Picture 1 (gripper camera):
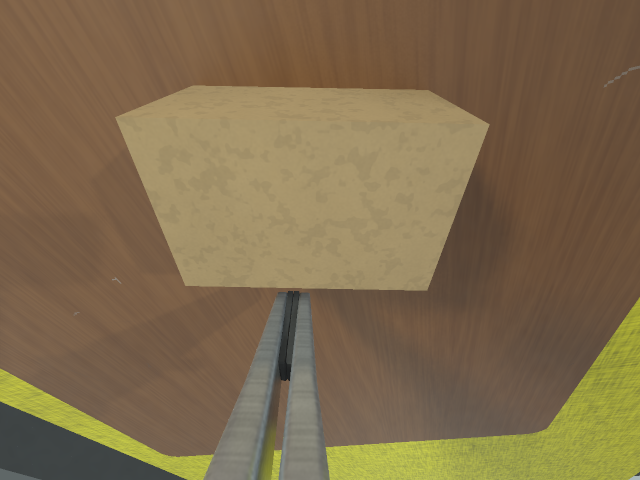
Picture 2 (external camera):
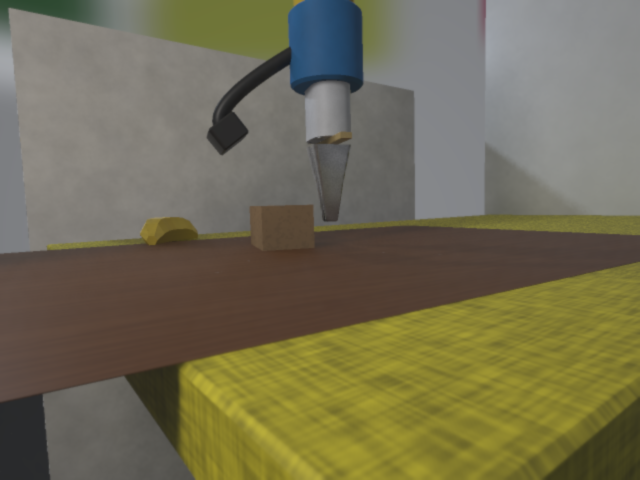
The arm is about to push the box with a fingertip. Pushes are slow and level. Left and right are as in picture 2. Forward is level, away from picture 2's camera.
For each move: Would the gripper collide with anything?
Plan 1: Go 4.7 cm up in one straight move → No.
